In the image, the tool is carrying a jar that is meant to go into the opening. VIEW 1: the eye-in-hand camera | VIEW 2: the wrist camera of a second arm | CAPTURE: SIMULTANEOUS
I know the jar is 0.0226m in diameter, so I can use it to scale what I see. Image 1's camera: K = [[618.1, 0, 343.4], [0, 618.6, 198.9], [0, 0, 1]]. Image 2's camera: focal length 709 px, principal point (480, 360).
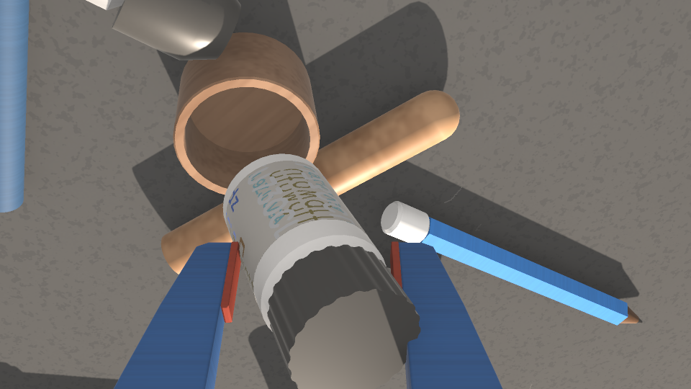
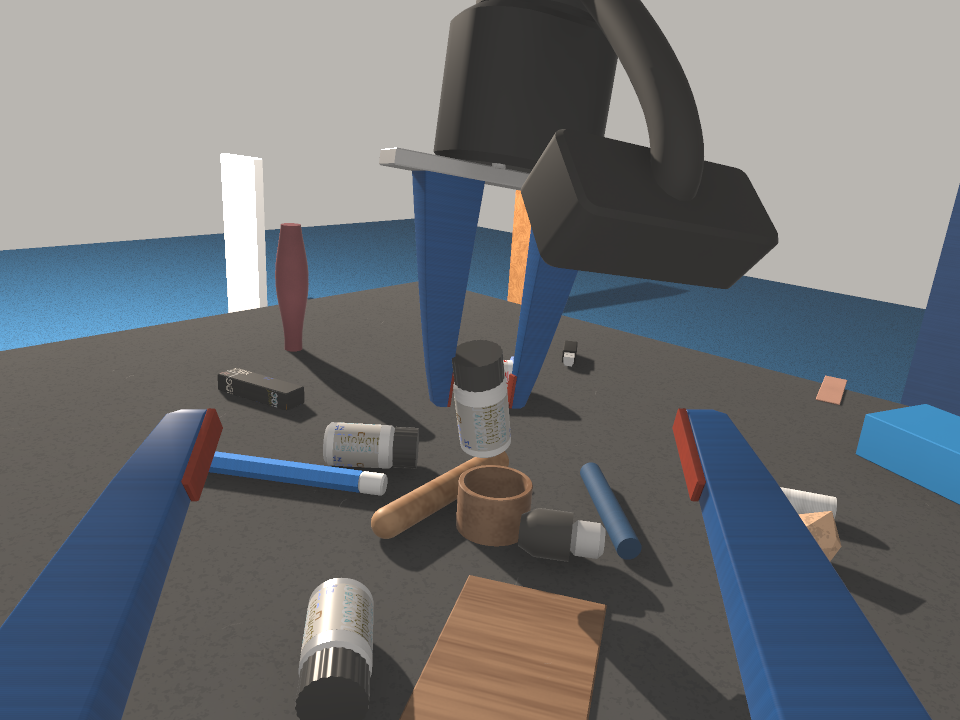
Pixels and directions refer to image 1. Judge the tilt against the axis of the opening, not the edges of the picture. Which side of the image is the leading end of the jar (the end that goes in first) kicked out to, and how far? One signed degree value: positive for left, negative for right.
13°

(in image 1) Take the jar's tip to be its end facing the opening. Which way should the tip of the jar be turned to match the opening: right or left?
Right

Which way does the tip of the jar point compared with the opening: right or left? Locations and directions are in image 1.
Left

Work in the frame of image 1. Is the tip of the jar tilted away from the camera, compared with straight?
Yes

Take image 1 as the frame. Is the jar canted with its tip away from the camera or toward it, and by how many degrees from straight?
Tip away from the camera, 10°

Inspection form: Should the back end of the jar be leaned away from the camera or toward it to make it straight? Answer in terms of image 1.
The back end should be leaned 10° away from the camera.

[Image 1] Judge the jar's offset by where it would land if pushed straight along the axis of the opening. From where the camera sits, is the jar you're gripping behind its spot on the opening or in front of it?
Behind

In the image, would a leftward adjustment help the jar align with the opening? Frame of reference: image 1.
Yes

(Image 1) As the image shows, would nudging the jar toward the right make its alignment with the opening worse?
Yes
